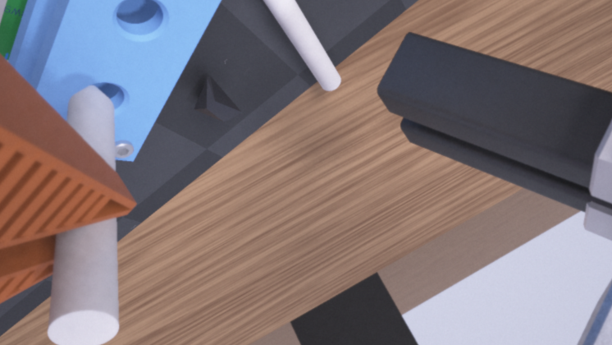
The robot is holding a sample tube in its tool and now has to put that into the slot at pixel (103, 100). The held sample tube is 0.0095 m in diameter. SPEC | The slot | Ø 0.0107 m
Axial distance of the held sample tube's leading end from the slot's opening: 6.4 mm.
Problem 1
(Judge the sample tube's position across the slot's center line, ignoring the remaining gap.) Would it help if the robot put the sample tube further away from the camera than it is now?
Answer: Yes
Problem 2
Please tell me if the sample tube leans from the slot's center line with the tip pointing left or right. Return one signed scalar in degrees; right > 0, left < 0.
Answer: 9.9
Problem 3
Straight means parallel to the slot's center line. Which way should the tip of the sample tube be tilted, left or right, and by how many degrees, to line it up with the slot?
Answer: Left, 9.9 degrees
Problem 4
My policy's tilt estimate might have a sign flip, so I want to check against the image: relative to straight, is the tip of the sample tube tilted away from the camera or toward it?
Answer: The tip is tilted away from the camera.
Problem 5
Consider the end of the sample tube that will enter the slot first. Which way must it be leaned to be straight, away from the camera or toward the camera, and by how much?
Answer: Toward the camera, 14.1°
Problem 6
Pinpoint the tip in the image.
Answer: [92, 89]
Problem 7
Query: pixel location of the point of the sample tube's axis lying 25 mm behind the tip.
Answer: [90, 150]
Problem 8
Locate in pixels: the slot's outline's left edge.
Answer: [82, 105]
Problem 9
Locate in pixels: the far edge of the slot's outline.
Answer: [108, 114]
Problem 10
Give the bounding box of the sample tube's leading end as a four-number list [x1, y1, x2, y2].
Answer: [86, 85, 97, 93]
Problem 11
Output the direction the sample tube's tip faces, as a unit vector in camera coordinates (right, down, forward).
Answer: [-0.35, -0.67, 0.65]
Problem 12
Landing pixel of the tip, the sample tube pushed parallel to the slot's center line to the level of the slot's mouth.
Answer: [85, 71]
